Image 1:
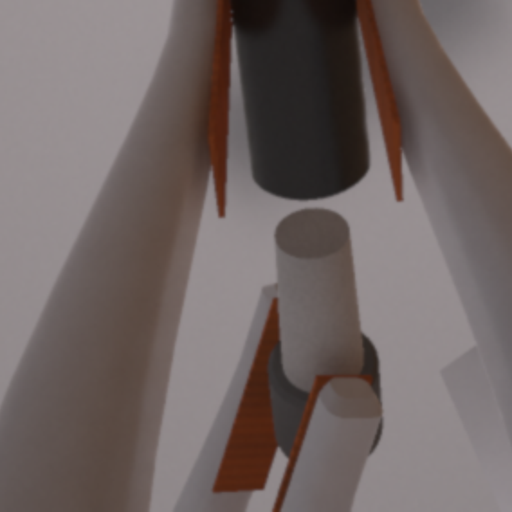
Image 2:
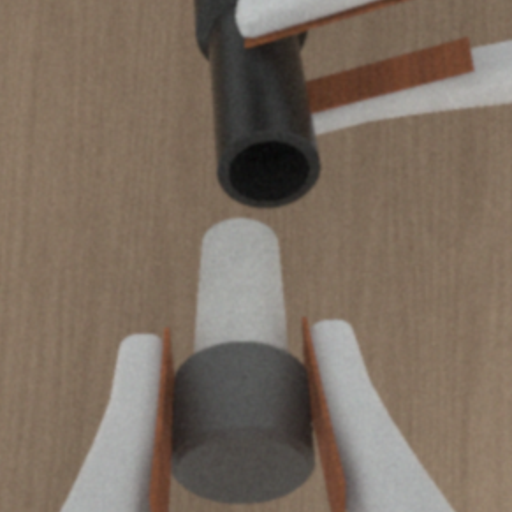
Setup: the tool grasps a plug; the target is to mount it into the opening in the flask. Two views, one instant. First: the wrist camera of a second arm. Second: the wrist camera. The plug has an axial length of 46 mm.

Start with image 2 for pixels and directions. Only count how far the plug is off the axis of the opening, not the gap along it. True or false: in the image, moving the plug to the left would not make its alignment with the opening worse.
False
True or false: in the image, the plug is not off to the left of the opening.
False
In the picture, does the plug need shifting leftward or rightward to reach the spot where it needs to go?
It needs shifting rightward.
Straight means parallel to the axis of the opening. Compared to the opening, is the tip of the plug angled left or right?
Right.
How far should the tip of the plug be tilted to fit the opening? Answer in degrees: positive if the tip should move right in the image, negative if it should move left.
-3°
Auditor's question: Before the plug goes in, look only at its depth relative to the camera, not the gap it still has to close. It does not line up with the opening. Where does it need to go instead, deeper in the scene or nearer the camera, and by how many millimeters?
Nearer the camera, 0.9 mm
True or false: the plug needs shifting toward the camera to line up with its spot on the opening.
True
